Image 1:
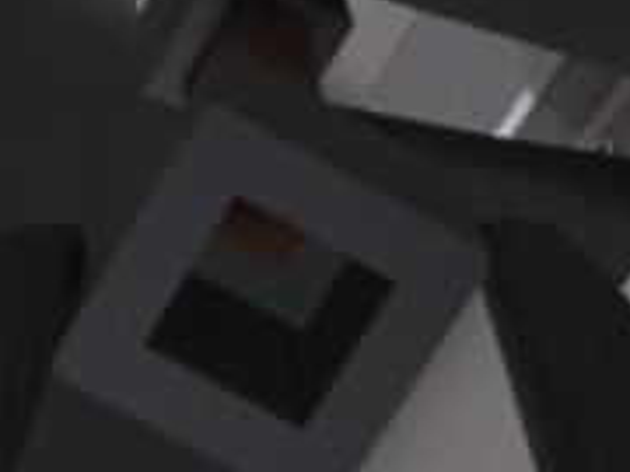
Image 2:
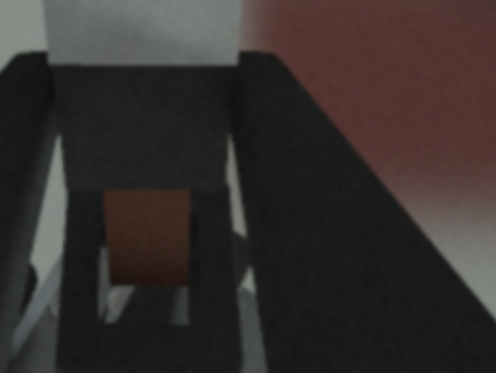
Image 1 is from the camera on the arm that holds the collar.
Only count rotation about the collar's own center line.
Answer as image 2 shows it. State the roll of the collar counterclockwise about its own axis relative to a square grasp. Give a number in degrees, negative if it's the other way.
31
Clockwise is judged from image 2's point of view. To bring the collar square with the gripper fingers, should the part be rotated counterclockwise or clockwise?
clockwise
